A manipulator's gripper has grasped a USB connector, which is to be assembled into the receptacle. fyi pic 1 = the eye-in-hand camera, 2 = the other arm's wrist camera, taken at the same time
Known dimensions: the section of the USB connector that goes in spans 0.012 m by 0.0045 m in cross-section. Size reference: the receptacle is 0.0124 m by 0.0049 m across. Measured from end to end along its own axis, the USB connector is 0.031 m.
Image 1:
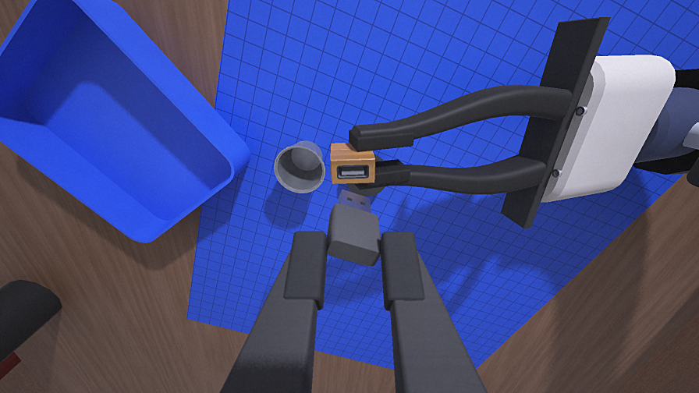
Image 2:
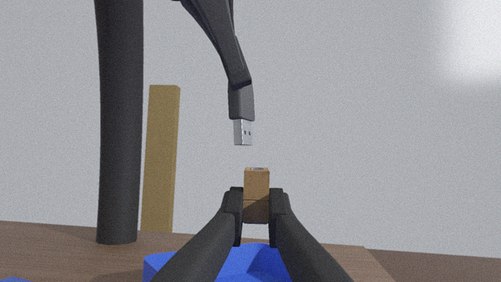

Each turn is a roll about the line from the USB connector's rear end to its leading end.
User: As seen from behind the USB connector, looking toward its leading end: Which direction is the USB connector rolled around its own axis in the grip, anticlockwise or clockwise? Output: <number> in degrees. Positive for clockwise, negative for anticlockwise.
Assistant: 21
